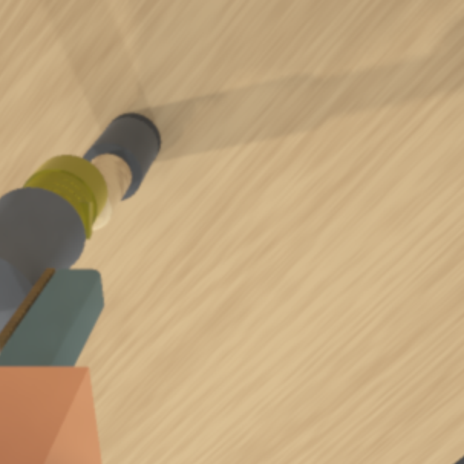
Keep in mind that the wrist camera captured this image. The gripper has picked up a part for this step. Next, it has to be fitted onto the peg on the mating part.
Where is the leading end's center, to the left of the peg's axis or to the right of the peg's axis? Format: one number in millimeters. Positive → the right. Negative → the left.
-3.4
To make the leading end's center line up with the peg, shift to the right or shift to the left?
Right
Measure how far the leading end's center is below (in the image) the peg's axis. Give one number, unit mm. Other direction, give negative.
-7.9
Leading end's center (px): [71, 189]
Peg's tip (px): [85, 210]
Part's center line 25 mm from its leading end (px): [48, 218]
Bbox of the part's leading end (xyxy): [34, 154, 107, 222]
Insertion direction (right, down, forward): [0.00, -0.43, 0.90]
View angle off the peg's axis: 27°
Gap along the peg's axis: 0.8 mm
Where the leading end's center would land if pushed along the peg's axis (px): [72, 188]
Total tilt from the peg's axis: 0°
